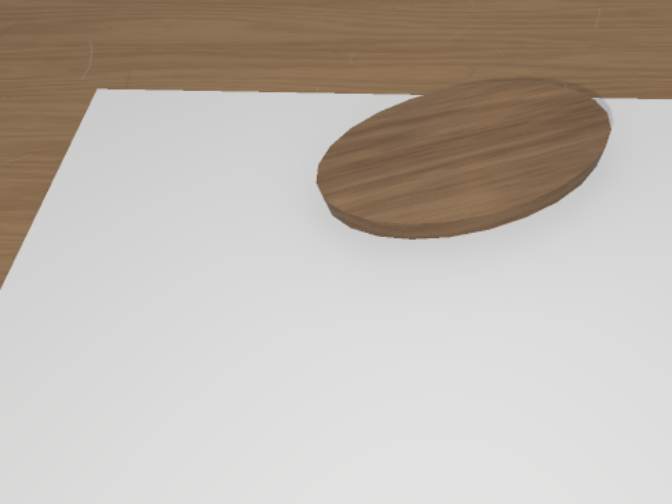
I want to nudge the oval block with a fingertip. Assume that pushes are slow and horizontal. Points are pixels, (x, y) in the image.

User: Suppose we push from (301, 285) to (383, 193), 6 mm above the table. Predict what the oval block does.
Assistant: It slides, and turns clockwise by about 10° (seen from above).
